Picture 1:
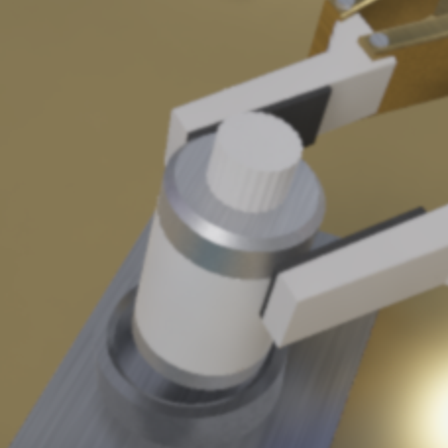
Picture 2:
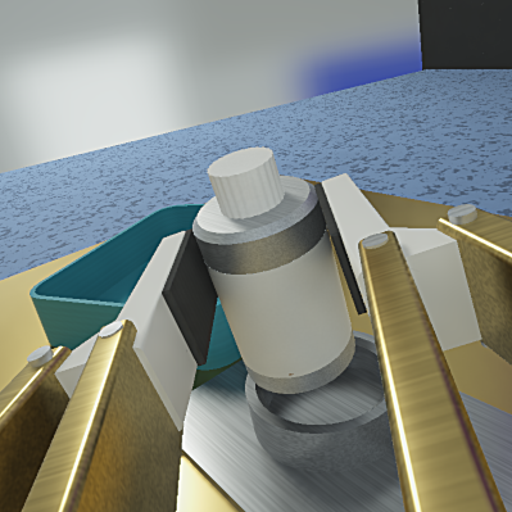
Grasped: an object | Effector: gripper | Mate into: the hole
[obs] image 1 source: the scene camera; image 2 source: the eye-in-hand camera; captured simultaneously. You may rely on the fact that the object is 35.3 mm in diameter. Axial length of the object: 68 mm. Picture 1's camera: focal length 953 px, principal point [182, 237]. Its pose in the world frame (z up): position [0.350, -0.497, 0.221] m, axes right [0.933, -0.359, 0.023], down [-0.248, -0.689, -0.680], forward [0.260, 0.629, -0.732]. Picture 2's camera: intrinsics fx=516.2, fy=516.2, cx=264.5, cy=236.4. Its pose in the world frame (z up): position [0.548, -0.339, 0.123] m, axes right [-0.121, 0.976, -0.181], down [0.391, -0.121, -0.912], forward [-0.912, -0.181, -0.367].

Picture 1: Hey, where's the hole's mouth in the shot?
[190, 334]
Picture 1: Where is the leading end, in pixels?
[199, 334]
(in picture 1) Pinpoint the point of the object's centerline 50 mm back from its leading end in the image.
[241, 200]
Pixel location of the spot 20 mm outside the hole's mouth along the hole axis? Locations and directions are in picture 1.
[193, 286]
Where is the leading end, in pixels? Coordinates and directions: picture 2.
[301, 355]
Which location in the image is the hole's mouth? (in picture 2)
[323, 374]
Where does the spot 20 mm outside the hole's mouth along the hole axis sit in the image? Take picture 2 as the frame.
[314, 321]
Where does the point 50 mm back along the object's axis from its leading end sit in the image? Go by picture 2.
[258, 220]
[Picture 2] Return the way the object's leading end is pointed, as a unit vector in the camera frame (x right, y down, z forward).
[0.27, 0.84, 0.47]
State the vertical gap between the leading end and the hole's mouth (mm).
7.8 mm
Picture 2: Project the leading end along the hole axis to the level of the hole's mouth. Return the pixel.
[304, 375]
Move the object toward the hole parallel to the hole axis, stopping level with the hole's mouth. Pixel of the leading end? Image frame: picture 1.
[198, 352]
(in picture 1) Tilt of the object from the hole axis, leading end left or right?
left
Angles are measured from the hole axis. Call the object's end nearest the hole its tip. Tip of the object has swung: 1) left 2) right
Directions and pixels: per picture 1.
1
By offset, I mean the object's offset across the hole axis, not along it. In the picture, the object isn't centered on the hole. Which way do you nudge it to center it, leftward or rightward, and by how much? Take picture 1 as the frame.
Leftward, 2.3 mm
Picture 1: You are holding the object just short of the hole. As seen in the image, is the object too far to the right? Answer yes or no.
Yes
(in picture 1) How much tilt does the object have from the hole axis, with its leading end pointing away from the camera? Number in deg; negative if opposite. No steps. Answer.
1
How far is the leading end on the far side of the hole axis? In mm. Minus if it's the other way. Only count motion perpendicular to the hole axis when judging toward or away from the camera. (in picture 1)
-5.7
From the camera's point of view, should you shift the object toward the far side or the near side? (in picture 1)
The far side
